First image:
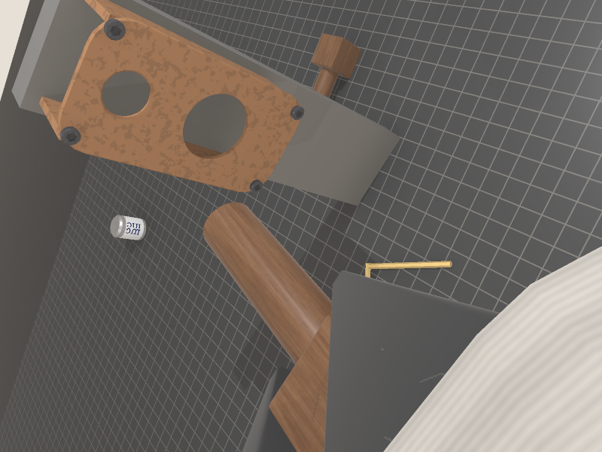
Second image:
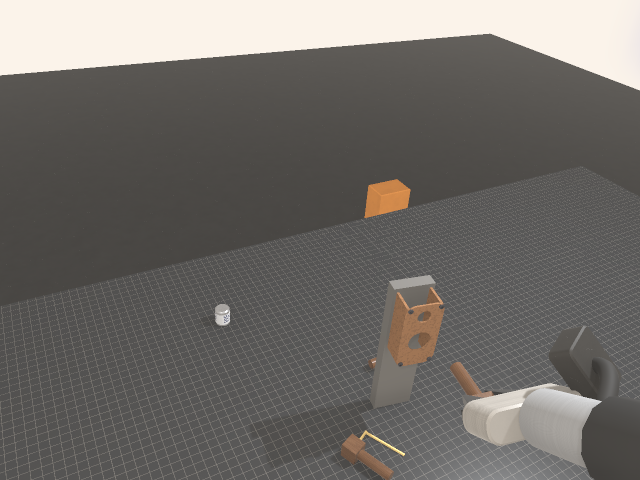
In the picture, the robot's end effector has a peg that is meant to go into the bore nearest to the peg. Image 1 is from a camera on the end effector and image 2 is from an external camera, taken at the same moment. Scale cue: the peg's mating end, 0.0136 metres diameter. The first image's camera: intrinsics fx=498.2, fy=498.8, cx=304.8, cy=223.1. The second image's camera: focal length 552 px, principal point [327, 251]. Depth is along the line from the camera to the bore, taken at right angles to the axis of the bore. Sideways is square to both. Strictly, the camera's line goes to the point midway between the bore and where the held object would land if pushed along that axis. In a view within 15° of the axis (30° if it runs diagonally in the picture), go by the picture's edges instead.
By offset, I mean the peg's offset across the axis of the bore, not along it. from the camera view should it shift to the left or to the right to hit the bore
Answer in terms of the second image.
to the right
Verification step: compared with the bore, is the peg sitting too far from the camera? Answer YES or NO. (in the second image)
NO
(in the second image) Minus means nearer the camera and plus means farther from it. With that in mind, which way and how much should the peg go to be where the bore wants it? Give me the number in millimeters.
+1 mm
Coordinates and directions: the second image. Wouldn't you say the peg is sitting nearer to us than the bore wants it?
Yes
